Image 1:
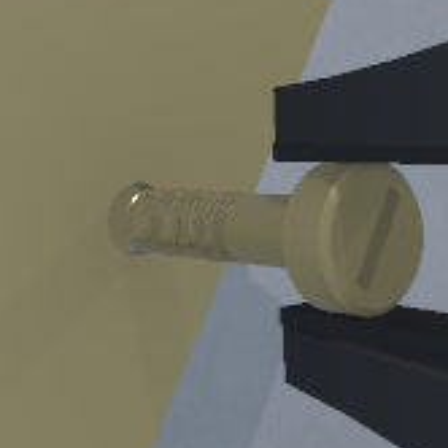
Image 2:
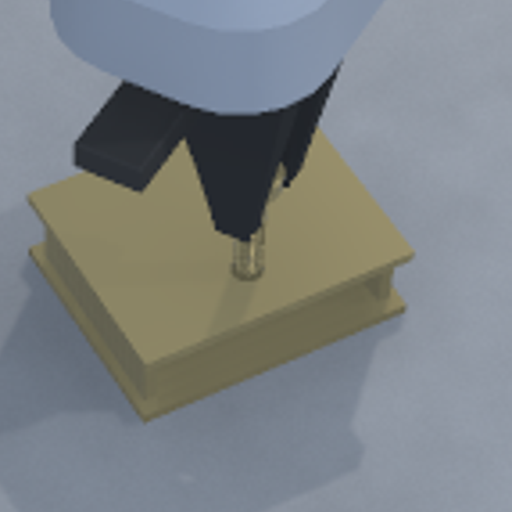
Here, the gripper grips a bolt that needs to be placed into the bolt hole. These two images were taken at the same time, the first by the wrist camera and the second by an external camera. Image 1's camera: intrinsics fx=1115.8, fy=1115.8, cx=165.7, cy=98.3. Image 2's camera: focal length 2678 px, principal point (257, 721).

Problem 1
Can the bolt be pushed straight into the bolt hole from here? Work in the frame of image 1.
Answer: Yes. It's lined up and straight, so push it straight in.
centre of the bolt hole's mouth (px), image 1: (138, 219)
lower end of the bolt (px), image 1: (148, 220)
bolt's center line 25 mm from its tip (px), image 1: (351, 236)
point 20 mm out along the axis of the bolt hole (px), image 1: (289, 232)
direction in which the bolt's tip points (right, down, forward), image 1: [-0.62, 0.04, 0.78]
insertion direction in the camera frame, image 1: [-0.62, 0.03, 0.78]
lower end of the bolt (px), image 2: (247, 264)
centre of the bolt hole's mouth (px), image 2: (247, 269)
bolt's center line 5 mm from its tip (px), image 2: (249, 247)
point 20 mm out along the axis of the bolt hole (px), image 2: (252, 201)
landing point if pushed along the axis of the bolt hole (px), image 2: (247, 269)
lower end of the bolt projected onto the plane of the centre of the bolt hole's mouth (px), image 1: (138, 219)
